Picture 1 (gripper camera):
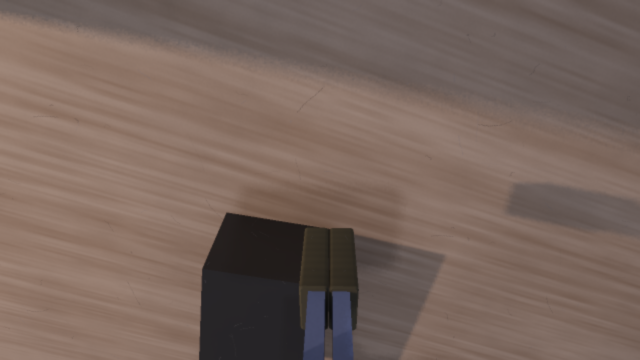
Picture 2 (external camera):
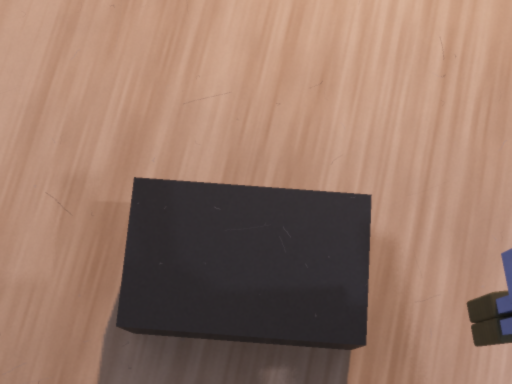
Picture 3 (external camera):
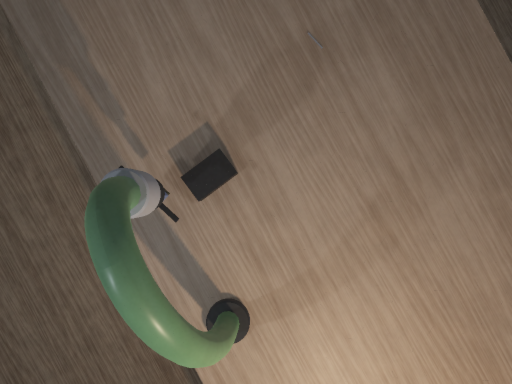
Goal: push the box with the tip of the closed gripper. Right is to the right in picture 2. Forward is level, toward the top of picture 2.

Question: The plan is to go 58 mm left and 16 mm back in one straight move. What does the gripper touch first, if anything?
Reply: Nothing
